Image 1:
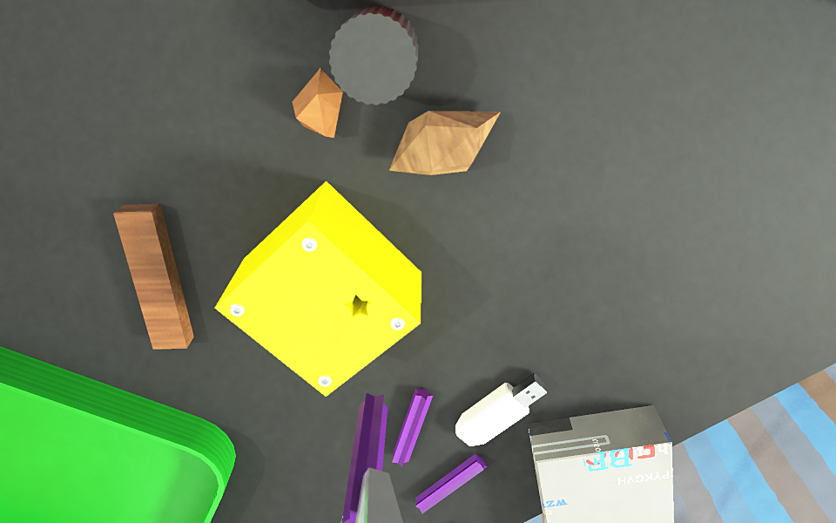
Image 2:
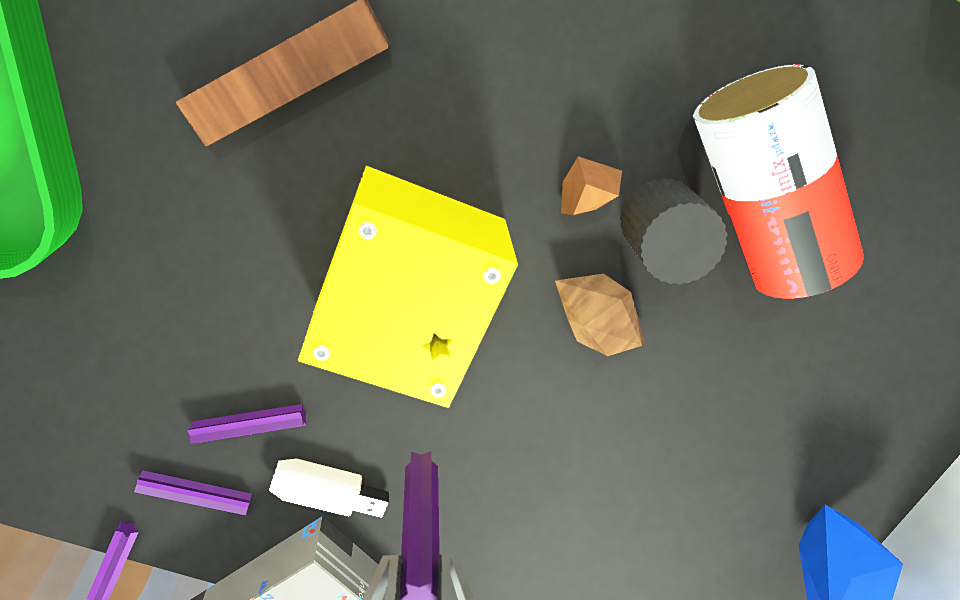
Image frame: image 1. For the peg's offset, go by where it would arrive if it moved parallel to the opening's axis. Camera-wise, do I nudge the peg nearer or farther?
nearer
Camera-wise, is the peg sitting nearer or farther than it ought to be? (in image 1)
farther
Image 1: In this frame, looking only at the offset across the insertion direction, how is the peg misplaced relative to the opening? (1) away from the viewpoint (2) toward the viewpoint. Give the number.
1
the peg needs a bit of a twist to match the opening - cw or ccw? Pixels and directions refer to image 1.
cw
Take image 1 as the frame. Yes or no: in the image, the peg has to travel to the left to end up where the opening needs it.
Yes
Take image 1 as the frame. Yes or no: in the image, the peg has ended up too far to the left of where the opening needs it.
No
